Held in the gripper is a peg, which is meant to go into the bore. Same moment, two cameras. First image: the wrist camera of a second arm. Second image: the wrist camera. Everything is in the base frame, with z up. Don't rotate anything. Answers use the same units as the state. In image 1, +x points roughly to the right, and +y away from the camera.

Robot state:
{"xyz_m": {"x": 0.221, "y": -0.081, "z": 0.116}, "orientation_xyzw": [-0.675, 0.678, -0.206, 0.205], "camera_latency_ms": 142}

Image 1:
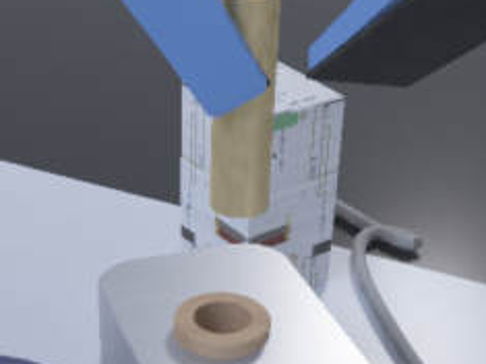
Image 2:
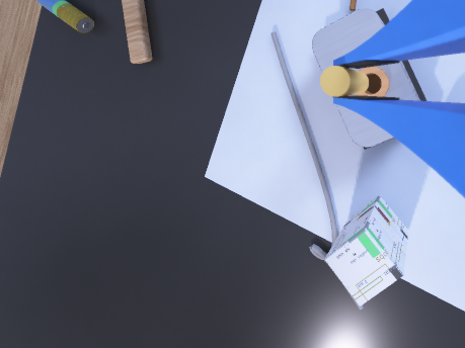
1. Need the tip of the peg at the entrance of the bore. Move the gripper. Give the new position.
{"x": 0.218, "y": -0.081, "z": 0.086}

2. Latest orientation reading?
[-0.675, 0.678, -0.206, 0.205]

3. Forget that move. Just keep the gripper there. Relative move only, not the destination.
{"x": 0.000, "y": 0.000, "z": 0.000}
